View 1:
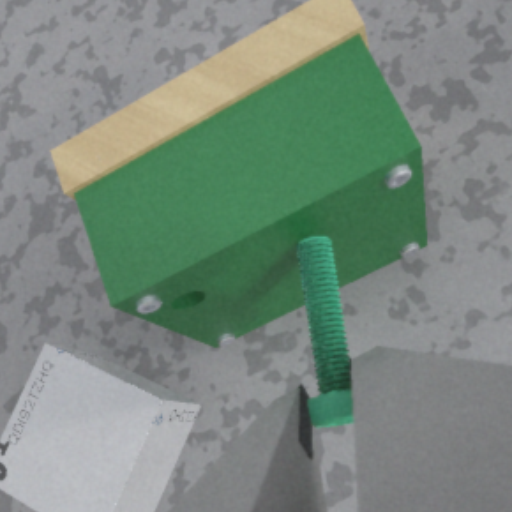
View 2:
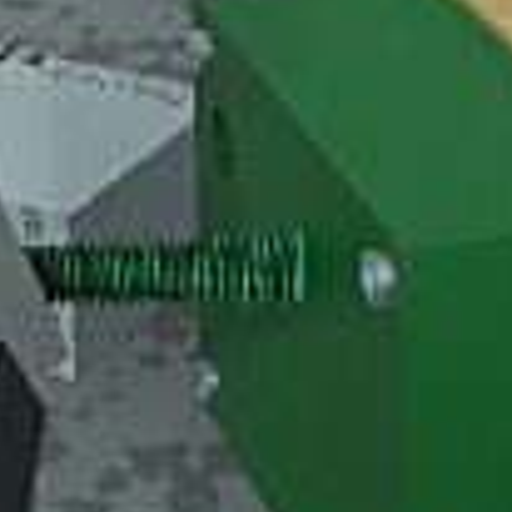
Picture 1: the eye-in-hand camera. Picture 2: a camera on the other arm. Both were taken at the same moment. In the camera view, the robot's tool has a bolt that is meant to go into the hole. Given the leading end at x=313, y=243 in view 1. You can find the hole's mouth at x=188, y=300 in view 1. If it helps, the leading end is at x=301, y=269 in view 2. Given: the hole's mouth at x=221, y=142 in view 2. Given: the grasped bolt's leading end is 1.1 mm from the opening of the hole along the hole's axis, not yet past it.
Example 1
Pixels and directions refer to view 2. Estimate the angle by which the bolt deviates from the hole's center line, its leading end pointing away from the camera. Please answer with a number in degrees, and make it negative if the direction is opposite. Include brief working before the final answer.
If it were straight, the bolt would be seen about 73° from end-on
It's seen about 85° from end-on
Its tail end leans 85 - 73 = 12° away from the camera, so its leading end points toward the camera
=> -12
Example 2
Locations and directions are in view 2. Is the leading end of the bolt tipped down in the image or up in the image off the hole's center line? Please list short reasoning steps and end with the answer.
Leading end at x=301, y=269
20 mm back along its center line: x=111, y=273
If it were straight, that would be at x=117, y=299
The difference has a component of 26.3 px up in the image
At about 9.78 px/mm, that's 26.3 / 9.78 = 2.7 mm
Its tail end leans asin(2.7 / 20) = 8° that way, so its leading end points down in the image
=> down
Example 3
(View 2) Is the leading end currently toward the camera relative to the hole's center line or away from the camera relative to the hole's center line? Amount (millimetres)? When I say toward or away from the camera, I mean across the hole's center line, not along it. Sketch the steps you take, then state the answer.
View 2: leading end at x=301, y=269, hole at x=221, y=142
View 1: leading end at x=313, y=243, hole at x=188, y=300
Let g be the gap along the axis, d the offset away from view 2's camera, and s the offset downward in view 2
s ≈ 15.0 mm
In view 2 it looks -6.3 mm out along the axis: 0.96 g + 0.27 d - 0.01 s = -6.3
In view 1 it looks 29.5 mm across the axis (right is positive): -0.68 d + 0.73 s = 29.5
Solving: g = 1.3 mm, d = -27.3 mm
=> toward, 27.3 mm
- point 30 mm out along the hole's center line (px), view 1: x=234, y=423
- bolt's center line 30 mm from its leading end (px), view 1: x=334, y=377
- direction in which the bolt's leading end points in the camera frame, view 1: [-0.14, -0.96, 0.24]
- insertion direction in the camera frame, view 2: [0.95, -0.13, 0.27]
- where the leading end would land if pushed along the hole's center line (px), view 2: x=310, y=267
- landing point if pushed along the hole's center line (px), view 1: x=311, y=239
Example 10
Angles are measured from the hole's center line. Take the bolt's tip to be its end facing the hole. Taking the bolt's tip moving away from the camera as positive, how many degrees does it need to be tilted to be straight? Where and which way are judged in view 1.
2°
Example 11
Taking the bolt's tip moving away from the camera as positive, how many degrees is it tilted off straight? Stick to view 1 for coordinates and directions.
-2°
